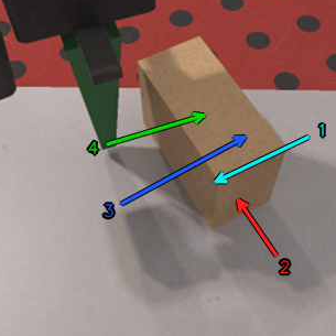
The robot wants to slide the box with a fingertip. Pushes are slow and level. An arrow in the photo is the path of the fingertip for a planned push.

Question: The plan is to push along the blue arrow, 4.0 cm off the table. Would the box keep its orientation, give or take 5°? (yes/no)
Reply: no
